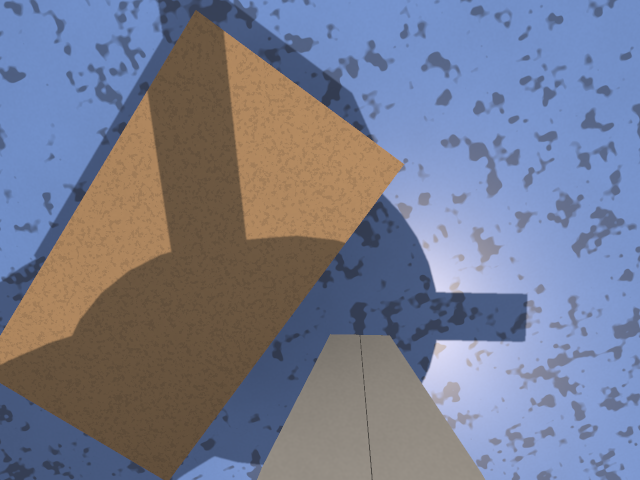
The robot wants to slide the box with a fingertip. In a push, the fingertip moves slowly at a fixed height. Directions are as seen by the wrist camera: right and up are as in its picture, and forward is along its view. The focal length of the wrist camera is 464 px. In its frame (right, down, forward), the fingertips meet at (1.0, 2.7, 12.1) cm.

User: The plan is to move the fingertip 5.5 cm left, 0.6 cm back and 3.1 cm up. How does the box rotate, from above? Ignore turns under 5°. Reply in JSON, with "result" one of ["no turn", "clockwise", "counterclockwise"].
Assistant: {"result": "clockwise"}
